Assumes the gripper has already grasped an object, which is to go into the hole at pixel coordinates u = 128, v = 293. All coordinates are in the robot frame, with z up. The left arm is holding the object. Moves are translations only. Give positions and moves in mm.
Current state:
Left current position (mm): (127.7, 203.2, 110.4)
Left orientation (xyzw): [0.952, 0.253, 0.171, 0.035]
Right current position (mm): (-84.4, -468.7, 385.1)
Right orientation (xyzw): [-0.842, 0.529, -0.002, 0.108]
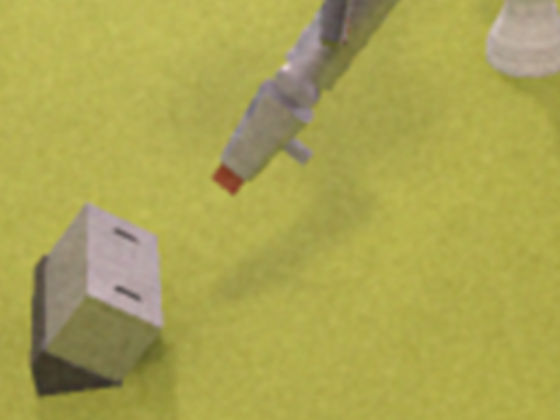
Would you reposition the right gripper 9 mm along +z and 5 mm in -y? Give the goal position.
(-84.4, -473.7, 394.1)
